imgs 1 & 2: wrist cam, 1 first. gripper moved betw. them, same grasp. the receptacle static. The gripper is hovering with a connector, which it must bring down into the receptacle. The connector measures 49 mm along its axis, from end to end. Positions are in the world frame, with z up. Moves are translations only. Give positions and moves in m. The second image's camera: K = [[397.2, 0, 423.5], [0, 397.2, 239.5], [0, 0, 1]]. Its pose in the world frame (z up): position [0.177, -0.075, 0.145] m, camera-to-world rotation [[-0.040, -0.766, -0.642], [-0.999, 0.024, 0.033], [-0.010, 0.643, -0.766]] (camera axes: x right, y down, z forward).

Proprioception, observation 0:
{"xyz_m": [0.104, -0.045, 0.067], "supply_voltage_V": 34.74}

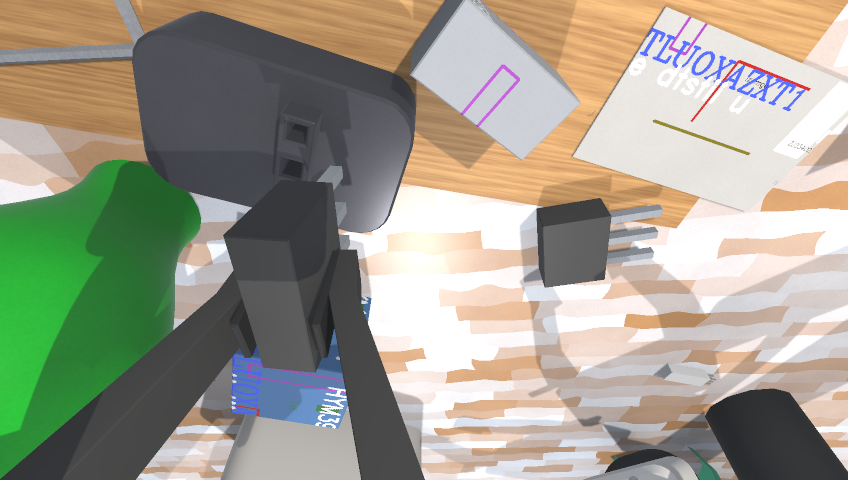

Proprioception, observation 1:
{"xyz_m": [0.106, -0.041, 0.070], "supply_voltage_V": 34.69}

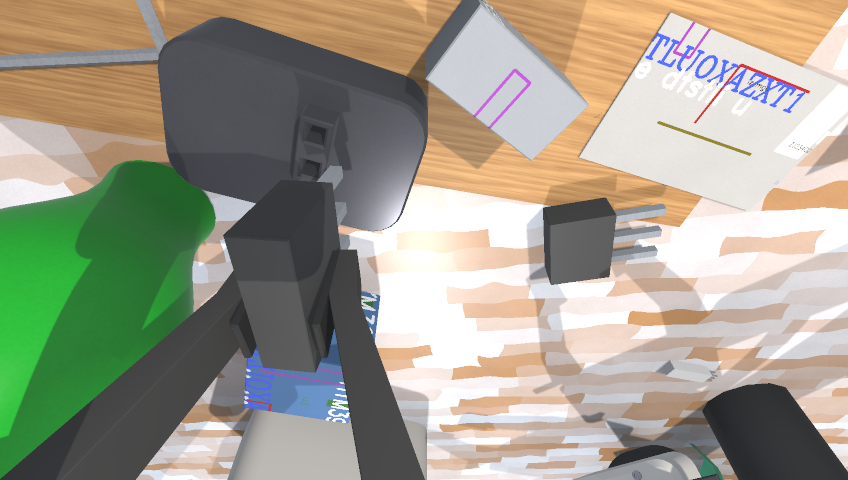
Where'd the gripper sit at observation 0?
[0.104, -0.045, 0.067]
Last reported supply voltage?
34.69 V
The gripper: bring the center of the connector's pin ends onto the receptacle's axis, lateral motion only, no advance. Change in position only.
[0.009, 0.010, 0.000]
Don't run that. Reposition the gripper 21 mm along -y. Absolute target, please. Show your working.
Now at [0.106, -0.041, 0.070]
Move by [0.000, -0.021, 0.000]
x: 0.106 + 0.000 = 0.106
y: -0.041 - 0.021 = -0.062
z: 0.070 + 0.000 = 0.070
So: [0.106, -0.062, 0.070]
